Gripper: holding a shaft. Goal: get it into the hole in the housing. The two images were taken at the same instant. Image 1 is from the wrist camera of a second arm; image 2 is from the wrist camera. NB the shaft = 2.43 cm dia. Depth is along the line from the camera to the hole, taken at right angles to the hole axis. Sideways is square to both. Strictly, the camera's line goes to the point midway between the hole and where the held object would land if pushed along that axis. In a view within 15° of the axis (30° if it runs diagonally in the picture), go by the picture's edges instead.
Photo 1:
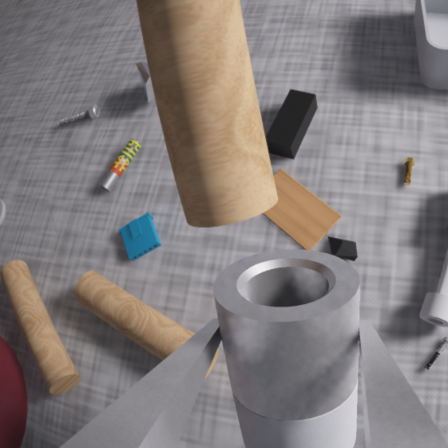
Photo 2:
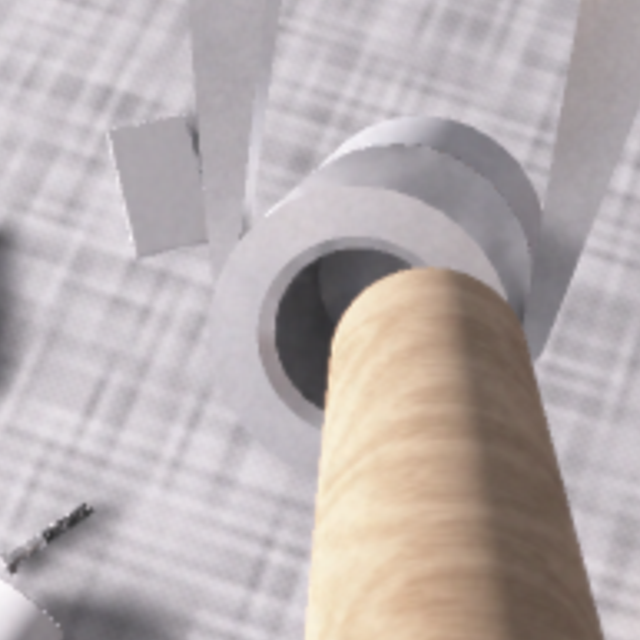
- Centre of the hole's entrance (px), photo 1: x=286, y=280
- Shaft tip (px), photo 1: x=231, y=208
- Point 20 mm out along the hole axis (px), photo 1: x=281, y=214
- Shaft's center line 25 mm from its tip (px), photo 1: x=209, y=112
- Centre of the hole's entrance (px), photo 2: x=359, y=339
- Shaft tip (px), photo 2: x=430, y=364
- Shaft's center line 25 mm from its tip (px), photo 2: x=435, y=434
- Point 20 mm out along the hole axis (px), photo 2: x=333, y=382
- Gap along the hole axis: 24.0 mm
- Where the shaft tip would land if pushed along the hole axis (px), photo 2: x=452, y=314
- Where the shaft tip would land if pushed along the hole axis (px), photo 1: x=241, y=290
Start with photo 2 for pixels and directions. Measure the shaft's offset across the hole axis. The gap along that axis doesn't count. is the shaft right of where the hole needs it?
yes
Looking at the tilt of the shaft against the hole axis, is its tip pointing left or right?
Left
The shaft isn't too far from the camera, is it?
No, it isn't.
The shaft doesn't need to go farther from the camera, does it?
Yes, it does.
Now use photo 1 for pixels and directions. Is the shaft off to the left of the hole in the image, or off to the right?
It's off to the left.
